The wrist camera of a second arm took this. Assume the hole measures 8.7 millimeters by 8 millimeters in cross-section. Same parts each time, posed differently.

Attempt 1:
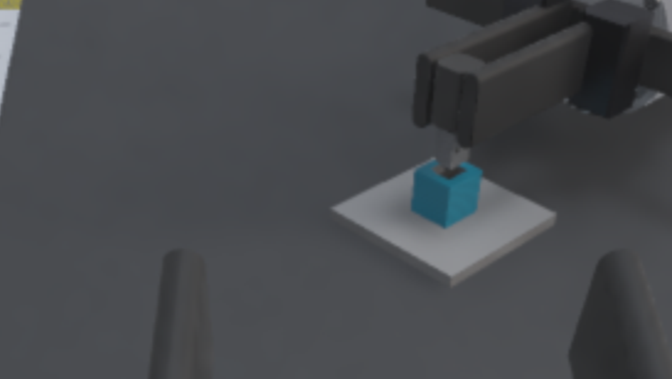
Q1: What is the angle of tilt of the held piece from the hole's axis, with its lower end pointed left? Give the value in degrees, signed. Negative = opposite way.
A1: 0

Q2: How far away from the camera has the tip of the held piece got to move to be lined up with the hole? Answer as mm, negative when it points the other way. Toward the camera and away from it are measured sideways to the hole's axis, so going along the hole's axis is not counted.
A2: 0.0

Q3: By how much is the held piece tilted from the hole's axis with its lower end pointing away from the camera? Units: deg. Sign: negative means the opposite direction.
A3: 0

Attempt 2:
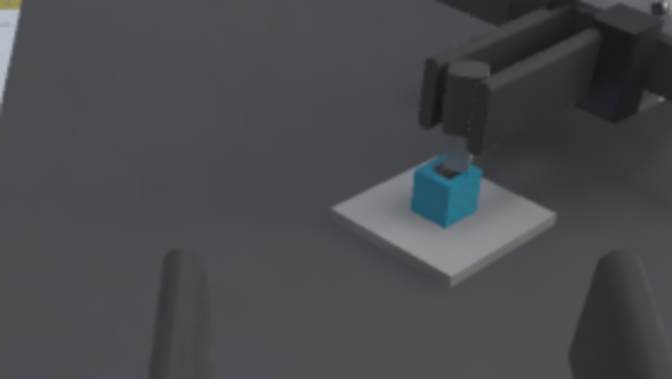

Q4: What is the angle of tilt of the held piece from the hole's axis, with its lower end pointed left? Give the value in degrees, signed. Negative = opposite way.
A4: 0

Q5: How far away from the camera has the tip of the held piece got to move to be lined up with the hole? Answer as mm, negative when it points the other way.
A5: -3.0

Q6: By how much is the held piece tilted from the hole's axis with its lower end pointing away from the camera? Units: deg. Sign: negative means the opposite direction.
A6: 0
